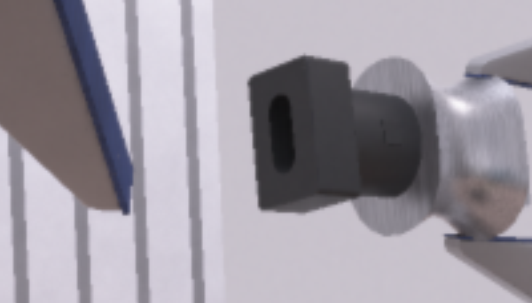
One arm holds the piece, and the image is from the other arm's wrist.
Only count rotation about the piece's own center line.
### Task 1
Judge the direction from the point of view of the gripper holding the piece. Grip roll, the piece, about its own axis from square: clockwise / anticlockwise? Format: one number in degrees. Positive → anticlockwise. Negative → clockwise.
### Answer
-17.7
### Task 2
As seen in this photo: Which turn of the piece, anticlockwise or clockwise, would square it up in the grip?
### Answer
Clockwise
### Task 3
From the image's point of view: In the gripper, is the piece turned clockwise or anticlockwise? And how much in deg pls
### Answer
17.7° anticlockwise
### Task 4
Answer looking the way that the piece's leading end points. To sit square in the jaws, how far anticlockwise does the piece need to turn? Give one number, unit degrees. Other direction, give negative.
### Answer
17.7
